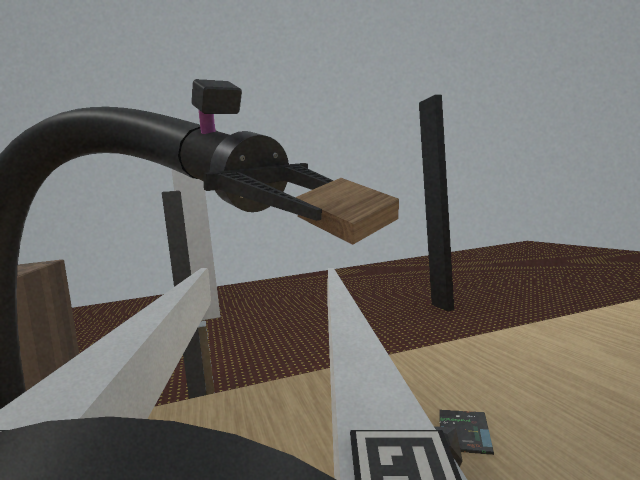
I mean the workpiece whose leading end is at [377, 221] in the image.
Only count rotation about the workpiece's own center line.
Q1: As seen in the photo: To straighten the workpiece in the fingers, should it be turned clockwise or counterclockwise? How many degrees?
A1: 13° clockwise
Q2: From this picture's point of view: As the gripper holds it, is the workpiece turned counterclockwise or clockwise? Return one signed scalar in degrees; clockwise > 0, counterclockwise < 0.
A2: -13
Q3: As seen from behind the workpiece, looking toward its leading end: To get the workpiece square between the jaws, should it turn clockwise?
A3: No
